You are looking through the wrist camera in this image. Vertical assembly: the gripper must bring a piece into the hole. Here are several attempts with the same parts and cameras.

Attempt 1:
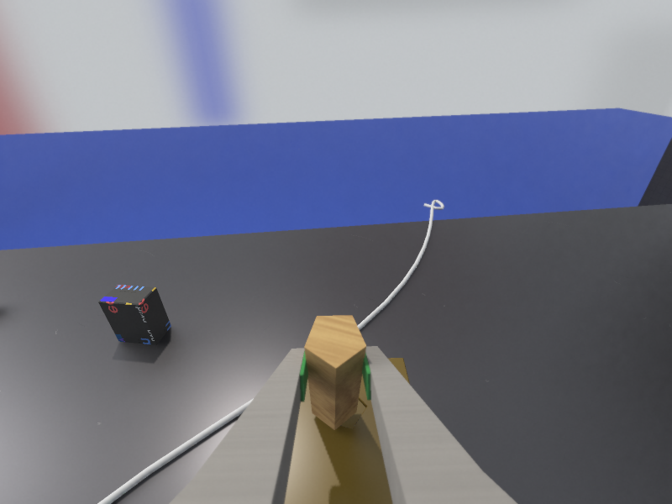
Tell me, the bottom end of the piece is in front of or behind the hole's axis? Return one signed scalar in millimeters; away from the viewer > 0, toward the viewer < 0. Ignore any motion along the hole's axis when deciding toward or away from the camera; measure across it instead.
-0.8
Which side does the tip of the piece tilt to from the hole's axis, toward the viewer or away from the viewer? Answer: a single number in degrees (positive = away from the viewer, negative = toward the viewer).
14
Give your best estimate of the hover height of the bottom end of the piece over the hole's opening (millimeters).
2.7 mm

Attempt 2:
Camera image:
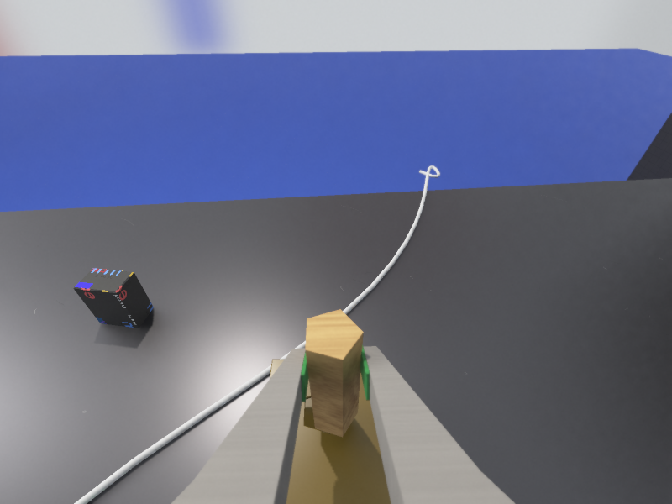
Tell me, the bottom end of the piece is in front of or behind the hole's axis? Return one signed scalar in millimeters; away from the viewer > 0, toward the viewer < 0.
-4.0
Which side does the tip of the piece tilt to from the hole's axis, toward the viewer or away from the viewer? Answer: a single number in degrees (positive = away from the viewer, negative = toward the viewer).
-1
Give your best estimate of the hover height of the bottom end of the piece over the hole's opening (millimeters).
6.8 mm

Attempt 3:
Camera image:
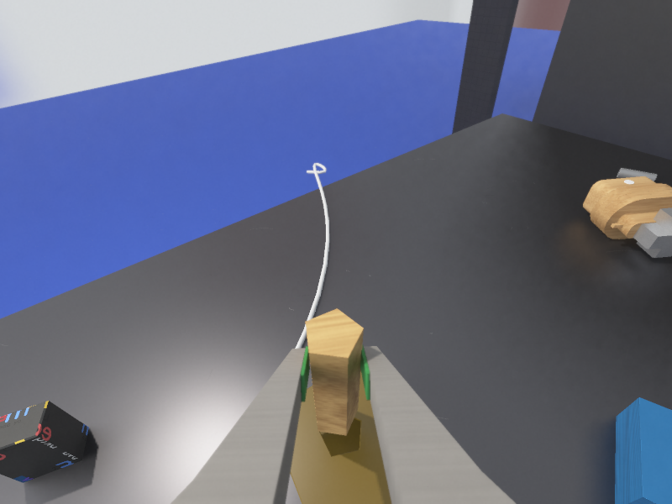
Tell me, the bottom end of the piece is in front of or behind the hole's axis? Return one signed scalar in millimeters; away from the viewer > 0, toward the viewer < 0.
3.2
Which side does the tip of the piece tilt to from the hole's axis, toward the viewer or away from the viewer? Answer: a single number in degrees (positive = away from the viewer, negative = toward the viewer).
-1
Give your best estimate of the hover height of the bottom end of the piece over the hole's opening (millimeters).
11.6 mm

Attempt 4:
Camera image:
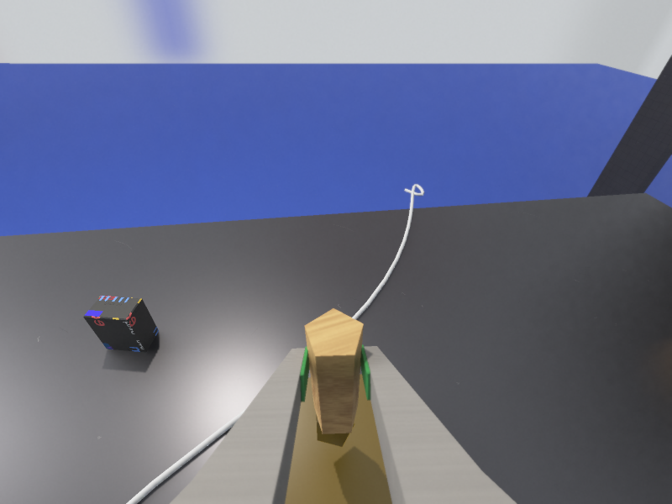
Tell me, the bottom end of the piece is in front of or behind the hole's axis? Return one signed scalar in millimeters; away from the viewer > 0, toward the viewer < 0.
-5.2
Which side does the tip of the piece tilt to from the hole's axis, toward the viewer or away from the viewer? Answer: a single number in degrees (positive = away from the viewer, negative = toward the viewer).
0
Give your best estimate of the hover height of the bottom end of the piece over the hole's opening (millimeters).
24.3 mm

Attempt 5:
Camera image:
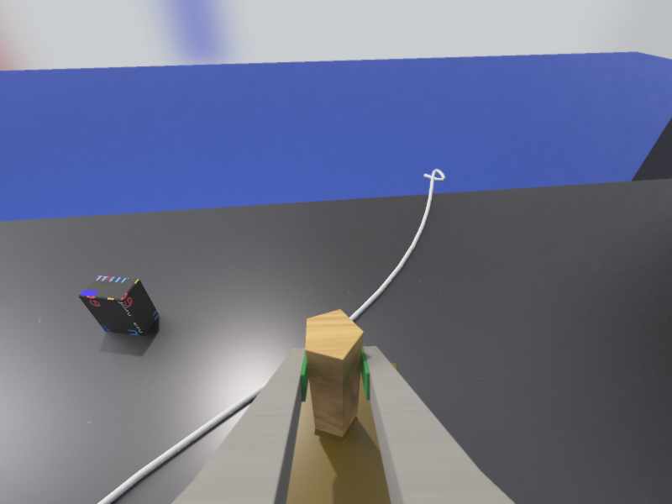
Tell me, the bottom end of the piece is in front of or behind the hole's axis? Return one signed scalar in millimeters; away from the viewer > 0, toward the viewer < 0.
0.1
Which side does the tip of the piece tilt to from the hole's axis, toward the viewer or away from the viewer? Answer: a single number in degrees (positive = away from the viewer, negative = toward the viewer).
0
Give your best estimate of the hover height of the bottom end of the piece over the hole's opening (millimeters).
4.9 mm

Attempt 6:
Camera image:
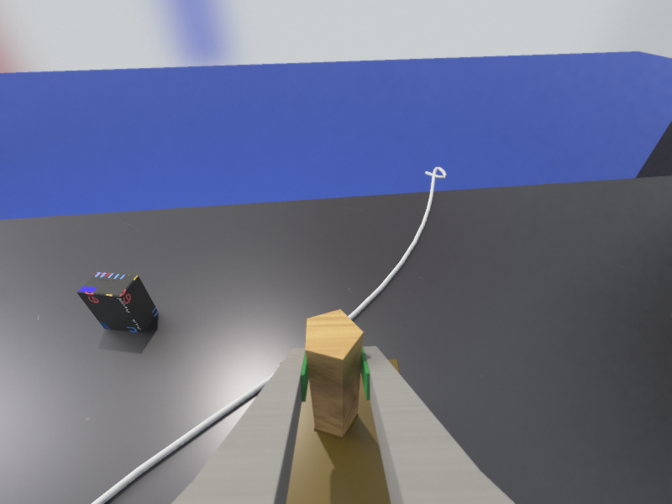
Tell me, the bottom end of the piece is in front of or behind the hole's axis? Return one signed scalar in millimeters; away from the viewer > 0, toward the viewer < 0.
0.0
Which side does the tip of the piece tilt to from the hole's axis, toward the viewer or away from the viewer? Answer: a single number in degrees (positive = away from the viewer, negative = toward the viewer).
0
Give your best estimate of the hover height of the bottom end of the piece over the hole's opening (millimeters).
1.8 mm

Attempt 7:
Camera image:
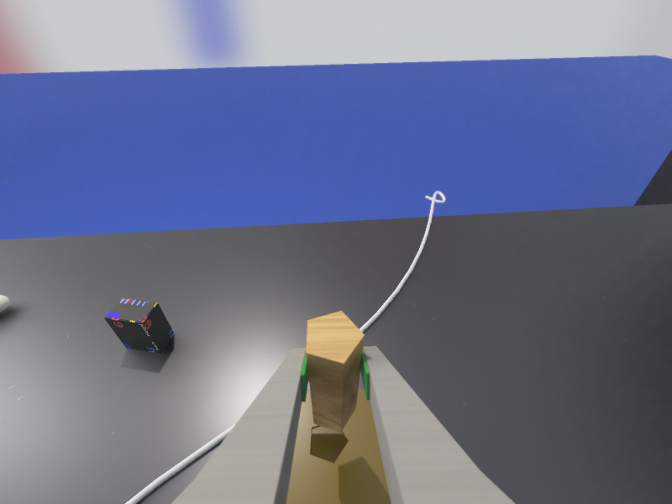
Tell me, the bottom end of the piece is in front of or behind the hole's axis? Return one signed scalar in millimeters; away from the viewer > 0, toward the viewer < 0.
0.5
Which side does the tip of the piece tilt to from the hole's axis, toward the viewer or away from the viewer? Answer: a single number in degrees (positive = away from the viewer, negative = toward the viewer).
3
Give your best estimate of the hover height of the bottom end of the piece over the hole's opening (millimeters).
29.7 mm

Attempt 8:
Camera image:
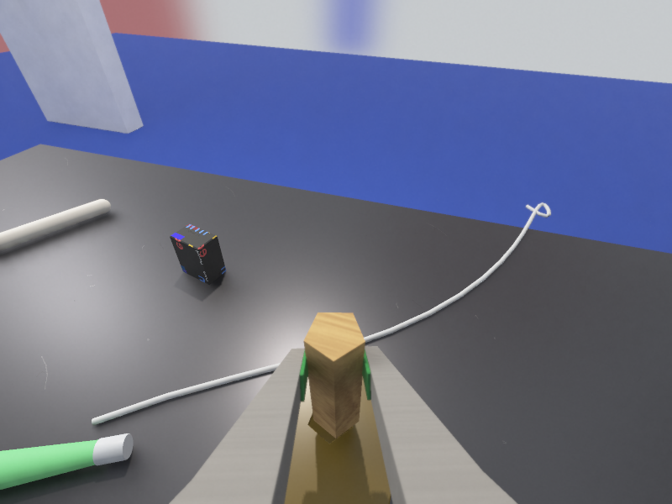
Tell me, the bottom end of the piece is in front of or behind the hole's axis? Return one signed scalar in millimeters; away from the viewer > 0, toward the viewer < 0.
-0.8
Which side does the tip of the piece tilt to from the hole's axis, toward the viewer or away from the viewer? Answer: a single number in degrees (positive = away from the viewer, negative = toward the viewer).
-1
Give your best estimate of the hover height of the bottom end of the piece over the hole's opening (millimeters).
7.0 mm
